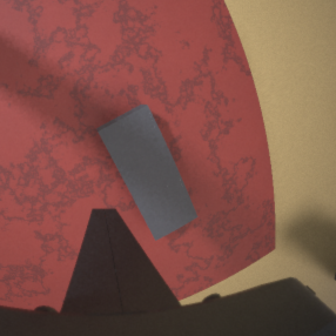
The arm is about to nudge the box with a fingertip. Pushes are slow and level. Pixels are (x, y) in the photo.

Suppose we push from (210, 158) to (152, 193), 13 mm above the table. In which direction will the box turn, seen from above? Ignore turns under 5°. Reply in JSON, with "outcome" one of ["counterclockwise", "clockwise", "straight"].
{"outcome": "clockwise"}
